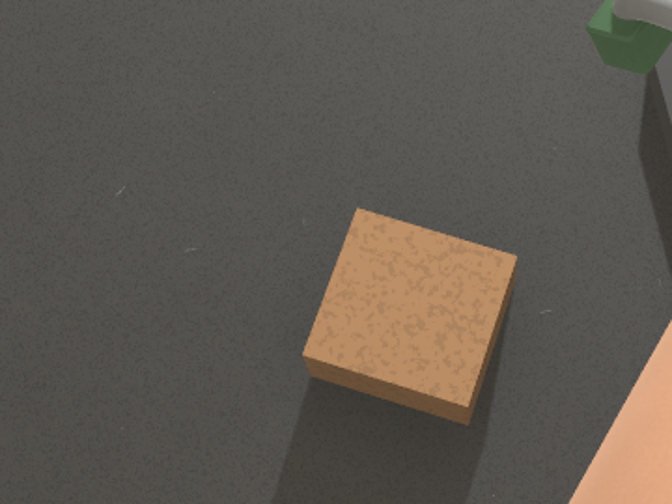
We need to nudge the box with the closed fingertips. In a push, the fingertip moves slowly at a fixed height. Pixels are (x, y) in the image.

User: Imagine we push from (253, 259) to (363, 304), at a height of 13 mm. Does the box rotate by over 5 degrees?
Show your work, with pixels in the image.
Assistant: In the image, it goes mostly right.
The center of mass is at (412, 316). Projected to the push's height, it's at (413, 320).
The push's line passes through the center of mass.
Pushing right, through the center of mass, slides it with almost no turn.
Answer: No
